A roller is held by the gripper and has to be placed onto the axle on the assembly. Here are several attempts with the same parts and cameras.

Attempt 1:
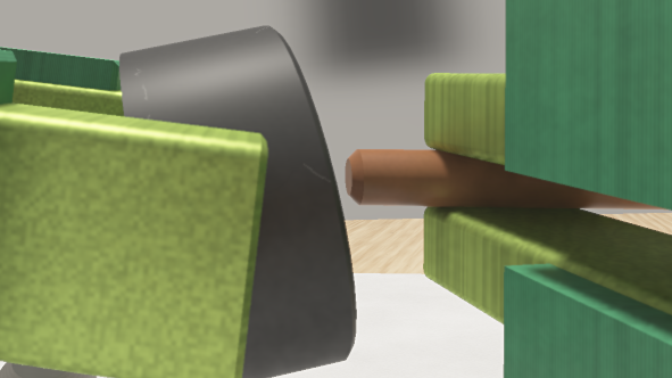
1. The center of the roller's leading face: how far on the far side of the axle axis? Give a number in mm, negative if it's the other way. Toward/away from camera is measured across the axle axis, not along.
-3.9
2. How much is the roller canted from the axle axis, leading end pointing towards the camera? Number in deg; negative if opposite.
-3

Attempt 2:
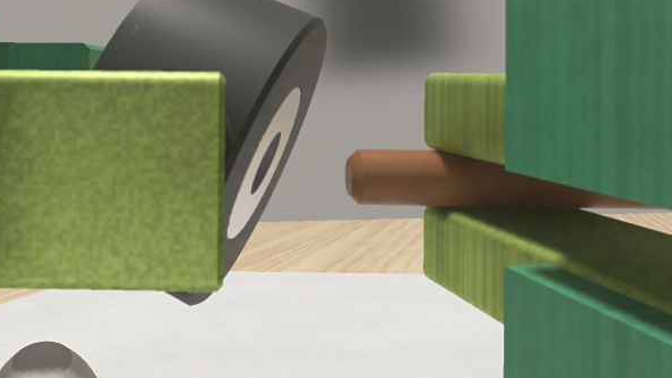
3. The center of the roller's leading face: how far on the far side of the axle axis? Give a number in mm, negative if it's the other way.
1.0
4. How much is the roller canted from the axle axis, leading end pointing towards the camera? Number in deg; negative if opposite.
13

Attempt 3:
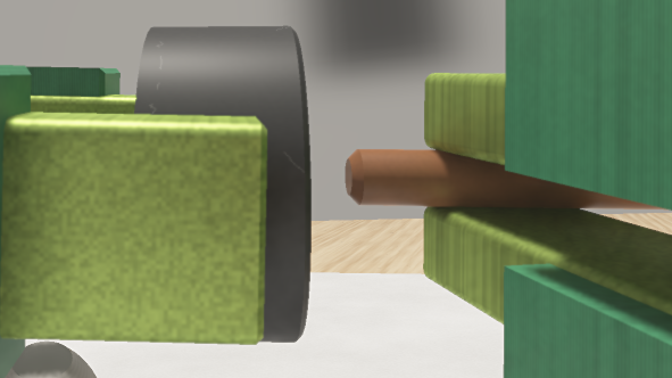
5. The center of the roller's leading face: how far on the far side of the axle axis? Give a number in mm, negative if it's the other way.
2.8
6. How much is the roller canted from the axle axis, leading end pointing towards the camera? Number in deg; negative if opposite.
1

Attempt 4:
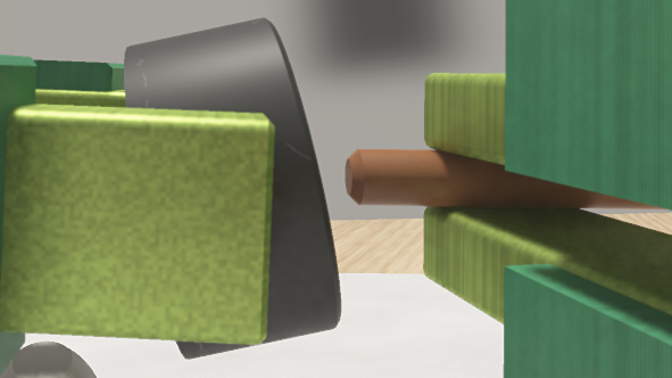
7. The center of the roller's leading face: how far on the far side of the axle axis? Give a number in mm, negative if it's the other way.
1.9
